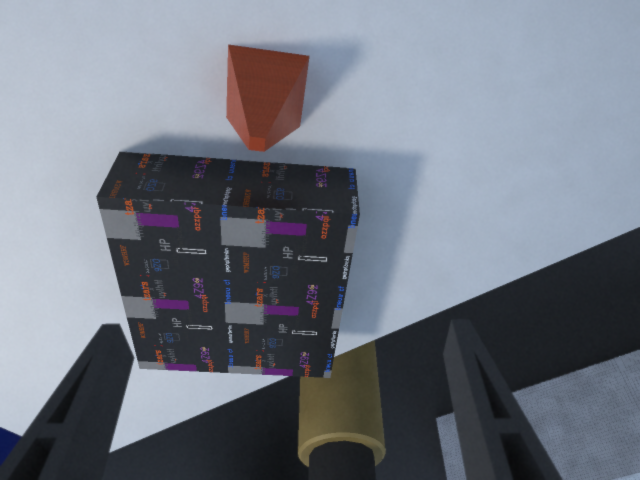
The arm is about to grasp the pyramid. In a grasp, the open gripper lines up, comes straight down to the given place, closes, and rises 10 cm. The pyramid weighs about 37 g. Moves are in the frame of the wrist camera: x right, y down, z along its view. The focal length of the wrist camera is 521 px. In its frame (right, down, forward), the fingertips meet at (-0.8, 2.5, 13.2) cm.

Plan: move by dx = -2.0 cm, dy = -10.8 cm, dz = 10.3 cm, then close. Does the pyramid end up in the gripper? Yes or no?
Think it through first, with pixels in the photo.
Open fingertips: (167, 57) and (346, 54)
Their height above the table: 3.6 cm
Way in: clear.
Between the pads: nothing. They close 1.5 cm to the side of it.
Answer: No

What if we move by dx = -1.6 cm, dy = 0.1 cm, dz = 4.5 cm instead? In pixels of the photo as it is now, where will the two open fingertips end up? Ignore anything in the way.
(130, 317) and (368, 314)

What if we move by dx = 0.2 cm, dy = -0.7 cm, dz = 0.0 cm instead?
(136, 315) and (456, 311)

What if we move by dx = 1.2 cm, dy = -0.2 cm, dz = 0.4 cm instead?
(177, 330) and (487, 327)
